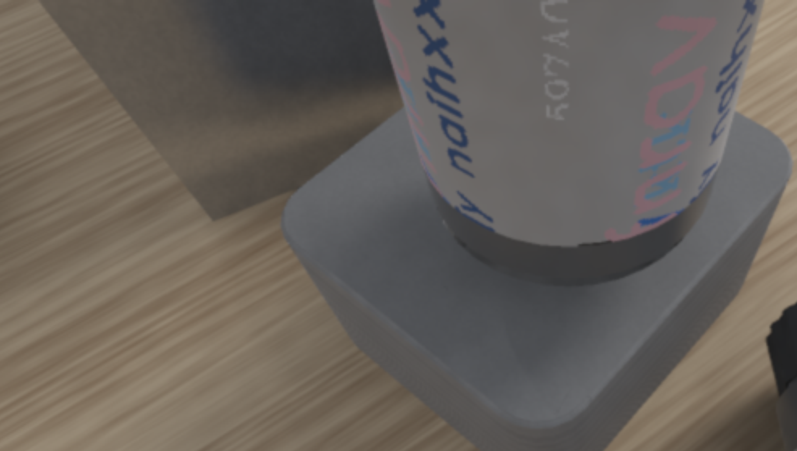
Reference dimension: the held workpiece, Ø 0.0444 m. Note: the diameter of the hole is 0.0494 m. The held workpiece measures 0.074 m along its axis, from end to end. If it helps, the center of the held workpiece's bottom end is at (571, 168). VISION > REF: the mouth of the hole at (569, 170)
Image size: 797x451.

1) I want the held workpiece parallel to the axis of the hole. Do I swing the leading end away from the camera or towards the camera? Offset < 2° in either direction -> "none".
none
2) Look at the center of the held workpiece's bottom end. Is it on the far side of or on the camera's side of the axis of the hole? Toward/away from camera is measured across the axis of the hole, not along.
Camera's side
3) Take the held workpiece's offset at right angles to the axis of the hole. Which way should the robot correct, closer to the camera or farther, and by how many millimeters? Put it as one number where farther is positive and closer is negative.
+10 mm
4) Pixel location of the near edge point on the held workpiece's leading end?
(571, 275)
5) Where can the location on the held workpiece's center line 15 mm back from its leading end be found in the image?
(570, 88)
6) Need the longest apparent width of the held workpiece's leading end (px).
256
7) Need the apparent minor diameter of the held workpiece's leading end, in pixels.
195
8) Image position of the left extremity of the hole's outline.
(432, 171)
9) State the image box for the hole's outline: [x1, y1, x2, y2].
[433, 73, 706, 286]
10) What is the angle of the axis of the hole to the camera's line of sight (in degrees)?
43
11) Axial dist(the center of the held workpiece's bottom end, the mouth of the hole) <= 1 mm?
No
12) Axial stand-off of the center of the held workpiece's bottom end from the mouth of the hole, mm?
11 mm
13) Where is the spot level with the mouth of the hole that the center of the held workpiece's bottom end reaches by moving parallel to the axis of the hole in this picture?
(571, 216)
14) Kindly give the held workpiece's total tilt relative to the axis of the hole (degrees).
1
